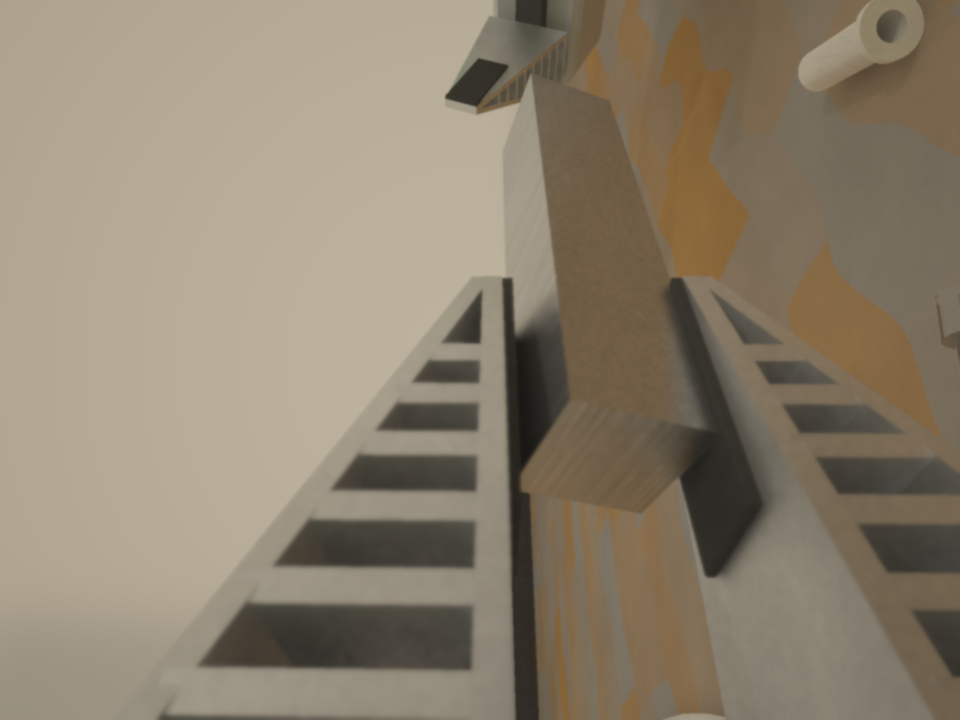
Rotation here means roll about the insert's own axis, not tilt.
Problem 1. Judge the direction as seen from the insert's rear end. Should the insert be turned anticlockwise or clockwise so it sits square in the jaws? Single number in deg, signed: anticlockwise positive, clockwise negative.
18.3
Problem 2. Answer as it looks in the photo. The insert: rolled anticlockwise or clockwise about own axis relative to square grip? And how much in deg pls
clockwise, 18.3°
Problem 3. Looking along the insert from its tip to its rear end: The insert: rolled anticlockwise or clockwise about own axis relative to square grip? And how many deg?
anticlockwise, 18.3°
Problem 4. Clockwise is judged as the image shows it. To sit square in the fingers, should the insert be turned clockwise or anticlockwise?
anticlockwise
